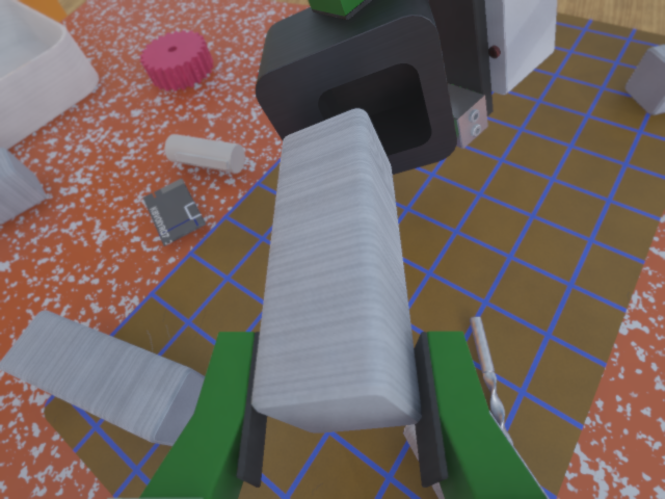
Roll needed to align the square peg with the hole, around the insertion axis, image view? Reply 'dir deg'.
cw 3.1

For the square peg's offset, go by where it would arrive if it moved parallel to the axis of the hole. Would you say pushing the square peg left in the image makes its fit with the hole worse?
Yes

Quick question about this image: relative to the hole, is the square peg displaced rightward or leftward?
It's displaced leftward.

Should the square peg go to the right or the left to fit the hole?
It should go to the right.

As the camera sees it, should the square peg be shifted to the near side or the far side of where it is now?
the near side

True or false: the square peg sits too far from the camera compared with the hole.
True

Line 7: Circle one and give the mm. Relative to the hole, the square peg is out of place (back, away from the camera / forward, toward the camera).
Back, away from the camera, 4.1 mm

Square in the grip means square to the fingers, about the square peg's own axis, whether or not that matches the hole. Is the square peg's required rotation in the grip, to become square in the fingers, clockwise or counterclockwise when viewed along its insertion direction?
Clockwise
